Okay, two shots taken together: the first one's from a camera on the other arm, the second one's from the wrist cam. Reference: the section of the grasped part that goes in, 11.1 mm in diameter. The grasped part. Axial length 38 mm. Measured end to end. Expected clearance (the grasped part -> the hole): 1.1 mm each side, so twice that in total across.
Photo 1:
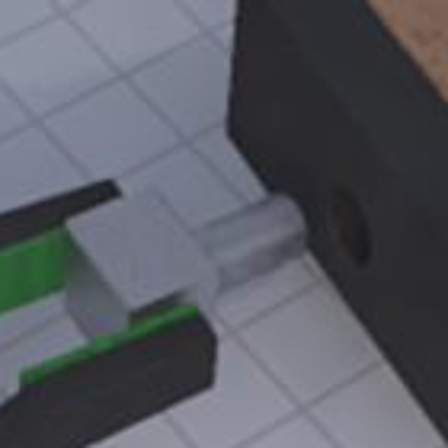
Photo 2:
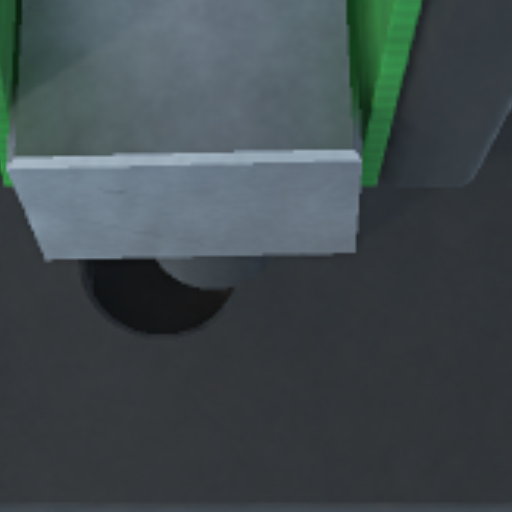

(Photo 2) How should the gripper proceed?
Swing the grasped part's tail end 4° right, pivoting on its tip. Move the grasped part 4.4 mm left. Then slide it straight in.
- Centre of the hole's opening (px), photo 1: (348, 227)
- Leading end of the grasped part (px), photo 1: (289, 225)
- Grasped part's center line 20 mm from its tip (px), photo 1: (188, 269)
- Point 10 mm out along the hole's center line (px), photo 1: (296, 247)
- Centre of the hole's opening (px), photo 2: (162, 258)
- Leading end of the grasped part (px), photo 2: (214, 223)
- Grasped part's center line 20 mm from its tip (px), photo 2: (200, 123)
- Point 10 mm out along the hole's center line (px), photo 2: (160, 213)
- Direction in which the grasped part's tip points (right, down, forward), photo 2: [0.06, 0.45, 0.89]
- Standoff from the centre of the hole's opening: 9.1 mm
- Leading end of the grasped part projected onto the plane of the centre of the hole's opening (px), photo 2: (213, 263)
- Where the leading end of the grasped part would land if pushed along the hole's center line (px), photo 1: (335, 207)
